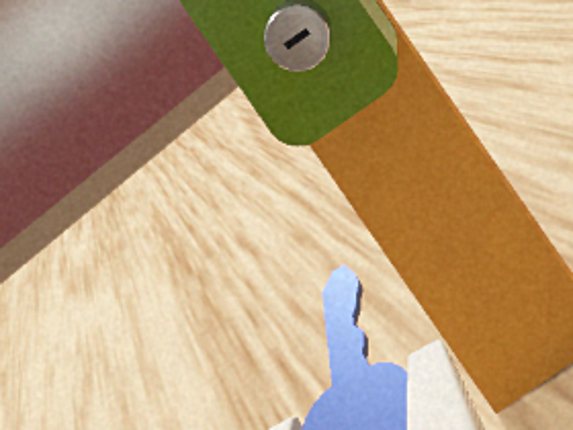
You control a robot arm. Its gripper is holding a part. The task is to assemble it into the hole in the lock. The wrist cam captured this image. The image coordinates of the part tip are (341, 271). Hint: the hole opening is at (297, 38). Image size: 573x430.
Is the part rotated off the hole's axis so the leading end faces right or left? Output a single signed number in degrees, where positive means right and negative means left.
-11
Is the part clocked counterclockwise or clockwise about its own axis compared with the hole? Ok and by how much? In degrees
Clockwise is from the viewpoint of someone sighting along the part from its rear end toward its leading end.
clockwise, 7°
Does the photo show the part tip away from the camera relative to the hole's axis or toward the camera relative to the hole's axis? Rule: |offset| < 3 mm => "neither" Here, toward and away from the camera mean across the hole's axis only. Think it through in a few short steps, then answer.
Leading end at (341, 271), hole at (297, 38)
Gap along the axis ≈ 79.7 mm
Pushed straight in, it lands at (355, 98)
Its miss has a component of 47.3 px away from the camera
Scale that way ≈ 3.78 px/mm
Offset = 47.3 / 3.78 = 12.5 mm
Final answer: away
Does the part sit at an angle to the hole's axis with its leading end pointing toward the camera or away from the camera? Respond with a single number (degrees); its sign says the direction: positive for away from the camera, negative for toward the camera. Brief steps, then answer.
Leading end at (341, 271)
20 mm back along its center line: (355, 377)
If it were straight, that would be at (335, 348)
The difference has a component of 28.2 px away from the camera
At about 6.64 px/mm, that's 28.2 / 6.64 = 4.2 mm
Its rear end leans asin(4.2 / 20) = 12° that way, so its leading end points toward the camera
Final answer: -12
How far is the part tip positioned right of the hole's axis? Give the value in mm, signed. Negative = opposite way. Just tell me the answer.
18.0
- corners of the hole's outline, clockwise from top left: (283, 43), (306, 27), (310, 34), (287, 50)
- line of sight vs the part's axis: 44°
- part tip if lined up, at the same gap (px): (252, 180)
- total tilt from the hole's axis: 17°
